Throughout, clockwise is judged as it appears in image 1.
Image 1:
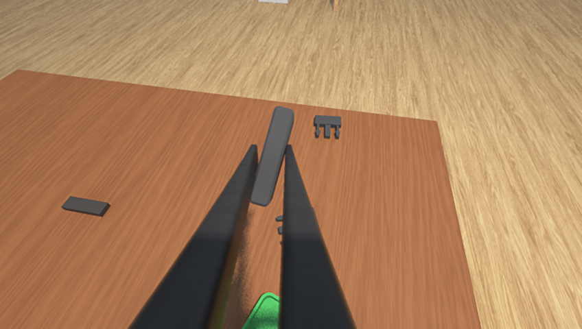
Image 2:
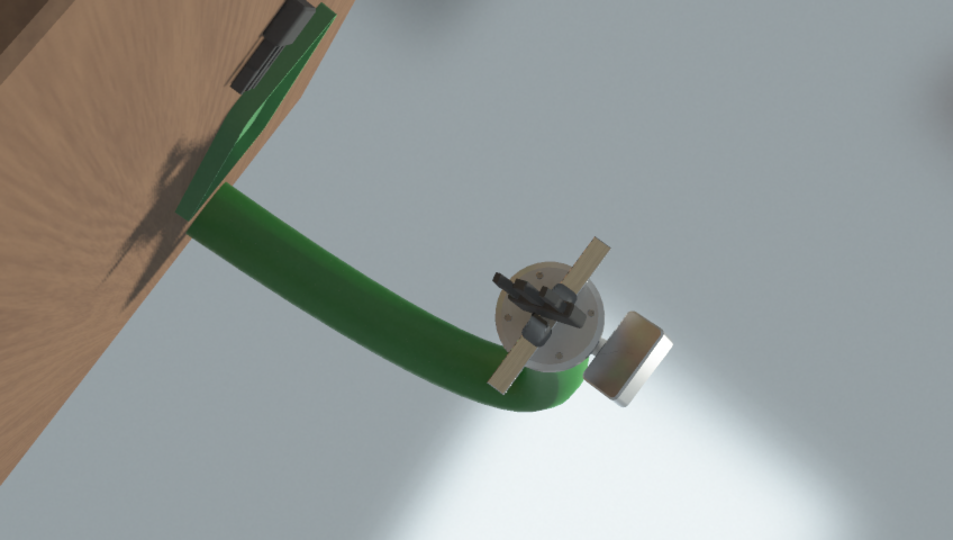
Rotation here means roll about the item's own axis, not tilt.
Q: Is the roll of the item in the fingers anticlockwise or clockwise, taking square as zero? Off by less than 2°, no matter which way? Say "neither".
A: clockwise
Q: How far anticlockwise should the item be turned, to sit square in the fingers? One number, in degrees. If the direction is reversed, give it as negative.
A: 15.7
